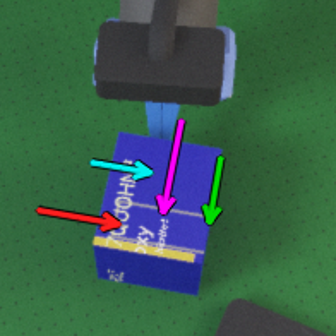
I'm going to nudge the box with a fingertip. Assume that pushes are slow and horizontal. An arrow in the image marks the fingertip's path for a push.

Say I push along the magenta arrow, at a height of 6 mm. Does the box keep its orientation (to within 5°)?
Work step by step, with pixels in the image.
The push goes from (181, 121) to (163, 211).
In the image, it goes mostly down.
The center of mass is at (158, 214). Projected to the push's height, it's at (158, 229).
The push's line passes through the center of mass.
Pushing down, through the center of mass, slides it with almost no turn.
Answer: Yes
